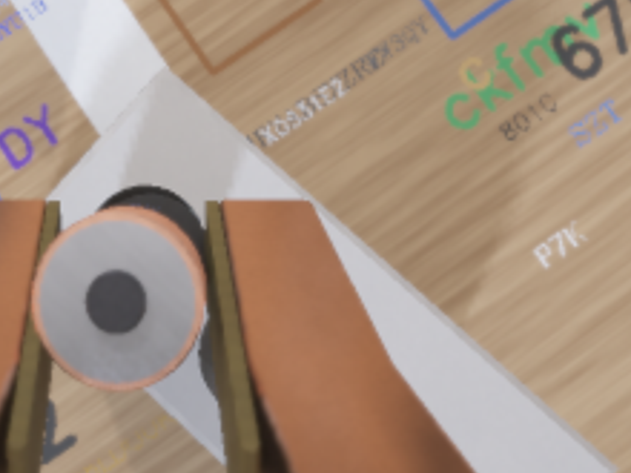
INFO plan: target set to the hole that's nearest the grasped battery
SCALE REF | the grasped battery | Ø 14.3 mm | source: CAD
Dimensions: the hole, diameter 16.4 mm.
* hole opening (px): [145, 247]
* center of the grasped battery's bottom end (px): [151, 252]
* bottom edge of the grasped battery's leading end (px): [151, 311]
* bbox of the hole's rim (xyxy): [84, 185, 207, 311]
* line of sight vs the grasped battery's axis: 5°
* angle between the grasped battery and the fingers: 23°
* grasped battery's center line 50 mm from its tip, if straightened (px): [158, 298]
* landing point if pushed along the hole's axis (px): [150, 247]
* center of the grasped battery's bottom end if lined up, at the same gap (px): [146, 253]
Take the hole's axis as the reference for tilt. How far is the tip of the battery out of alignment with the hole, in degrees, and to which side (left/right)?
4 degrees, right
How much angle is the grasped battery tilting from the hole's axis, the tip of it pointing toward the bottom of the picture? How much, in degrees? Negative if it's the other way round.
0
